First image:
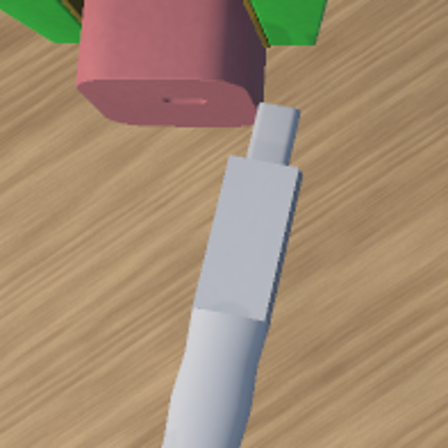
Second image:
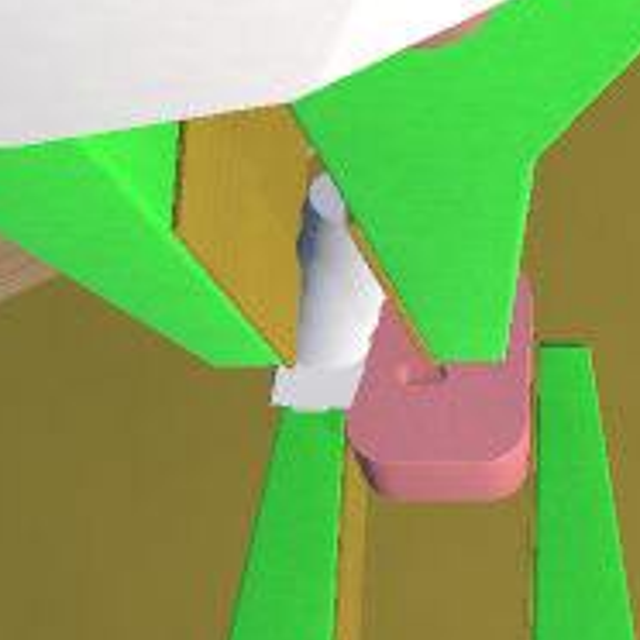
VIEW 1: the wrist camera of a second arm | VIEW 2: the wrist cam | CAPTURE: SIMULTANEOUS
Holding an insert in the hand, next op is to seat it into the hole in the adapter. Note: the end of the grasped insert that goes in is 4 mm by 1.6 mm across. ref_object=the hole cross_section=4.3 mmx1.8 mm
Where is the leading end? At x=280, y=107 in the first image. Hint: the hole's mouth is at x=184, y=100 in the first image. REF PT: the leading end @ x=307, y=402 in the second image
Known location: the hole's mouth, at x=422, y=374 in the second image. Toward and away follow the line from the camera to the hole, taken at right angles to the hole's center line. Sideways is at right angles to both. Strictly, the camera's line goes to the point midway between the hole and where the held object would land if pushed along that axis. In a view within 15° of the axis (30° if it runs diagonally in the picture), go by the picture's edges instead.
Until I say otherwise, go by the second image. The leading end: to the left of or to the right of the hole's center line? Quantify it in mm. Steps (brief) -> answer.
Leading end at x=307, y=402, hole at x=422, y=374
Gap along the axis ≈ 1.3 mm
Pushed straight in, it lands at x=309, y=405
Its miss has a component of 117.1 px to the left
Scale that way ≈ 11.71 px/mm
Offset = 117.1 / 11.71 = 10.0 mm
Final answer: left, 10.0 mm

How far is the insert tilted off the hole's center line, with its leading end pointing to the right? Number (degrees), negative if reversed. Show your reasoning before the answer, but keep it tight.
Leading end at x=307, y=402
30 mm back along its center line: x=334, y=301
If it were straight, that would be at x=260, y=300
The difference has a component of 69.1 px to the right
At about 14.08 px/mm, that's 69.1 / 14.08 = 4.9 mm
Its back end leans asin(4.9 / 30) = 9° that way, so its leading end points to the left
Final answer: -9
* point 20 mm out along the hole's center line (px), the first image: x=168, y=314
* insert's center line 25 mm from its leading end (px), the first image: x=216, y=380
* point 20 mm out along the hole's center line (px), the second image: x=406, y=308
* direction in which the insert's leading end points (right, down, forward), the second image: [-0.28, 0.33, 0.90]
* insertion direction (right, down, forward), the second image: [-0.11, 0.33, 0.94]
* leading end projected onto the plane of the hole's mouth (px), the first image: x=280, y=94
